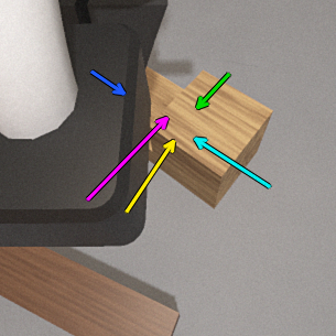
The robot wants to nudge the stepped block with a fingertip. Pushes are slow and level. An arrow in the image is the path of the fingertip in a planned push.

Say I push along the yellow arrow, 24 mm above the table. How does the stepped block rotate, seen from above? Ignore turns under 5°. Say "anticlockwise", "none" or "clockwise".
none

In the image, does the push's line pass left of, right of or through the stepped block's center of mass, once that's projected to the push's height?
Through it

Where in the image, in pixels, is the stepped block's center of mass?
(185, 128)

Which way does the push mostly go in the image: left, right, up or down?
up
